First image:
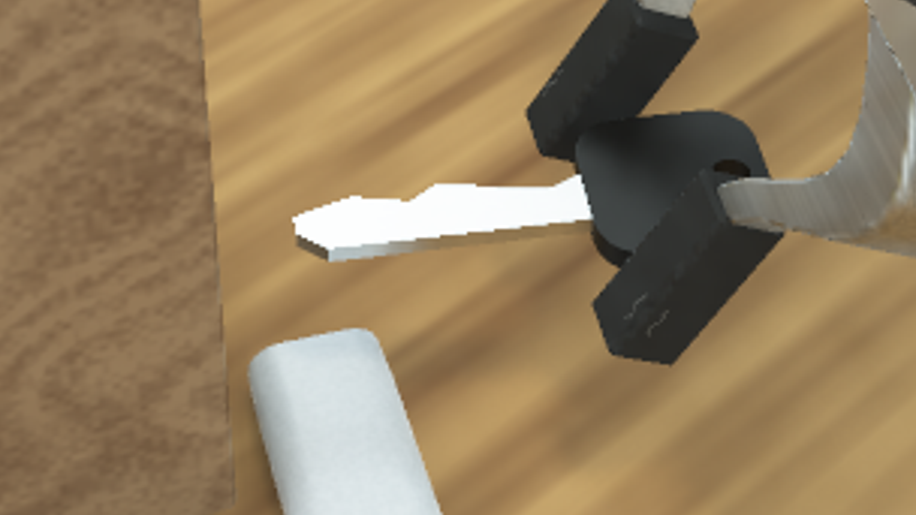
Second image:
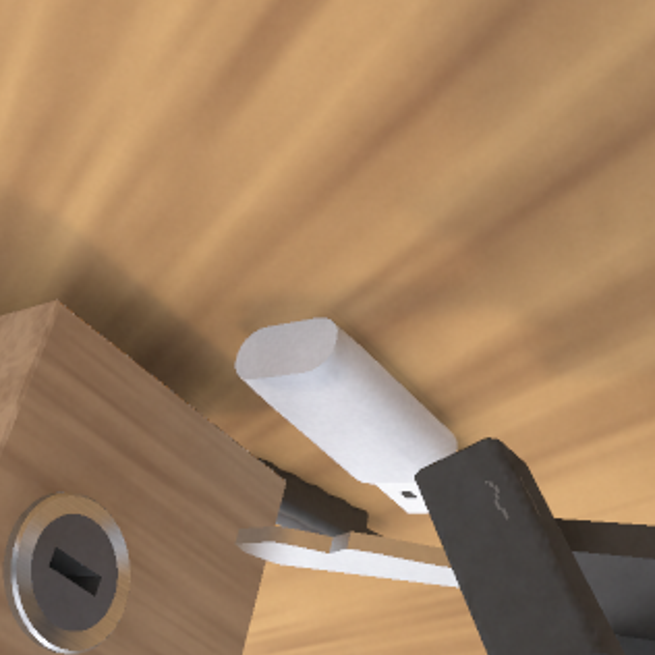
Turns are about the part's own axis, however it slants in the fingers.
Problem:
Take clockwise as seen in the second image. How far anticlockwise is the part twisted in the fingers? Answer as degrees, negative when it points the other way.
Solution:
-4.3
